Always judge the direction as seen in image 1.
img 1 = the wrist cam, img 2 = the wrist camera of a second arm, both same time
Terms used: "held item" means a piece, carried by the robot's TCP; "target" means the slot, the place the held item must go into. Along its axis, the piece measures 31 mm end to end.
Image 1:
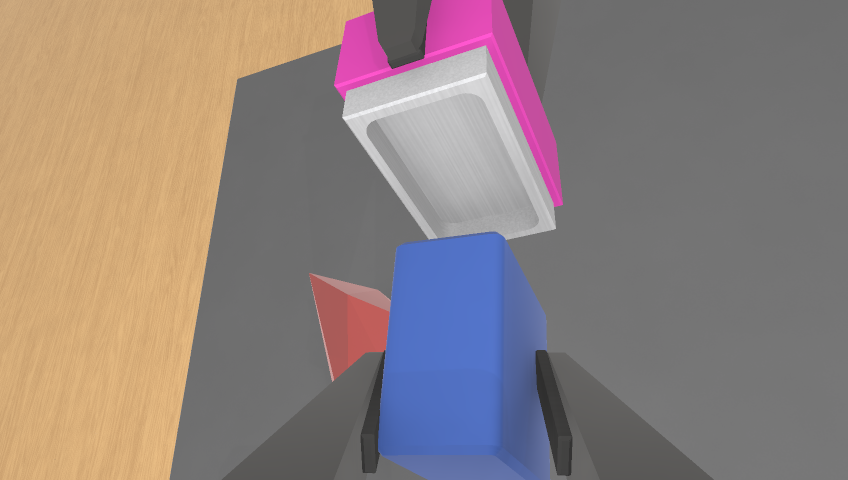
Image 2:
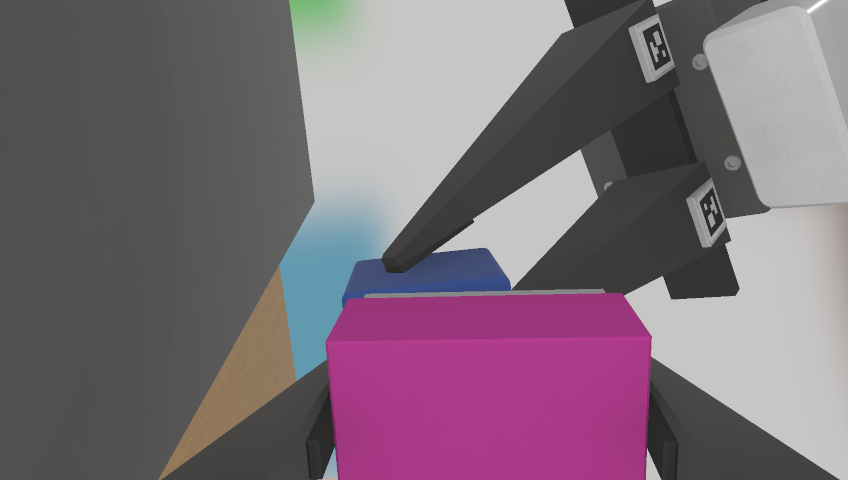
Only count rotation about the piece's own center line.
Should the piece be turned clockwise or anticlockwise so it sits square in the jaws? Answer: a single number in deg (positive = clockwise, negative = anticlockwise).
18
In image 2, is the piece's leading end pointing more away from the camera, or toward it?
Toward
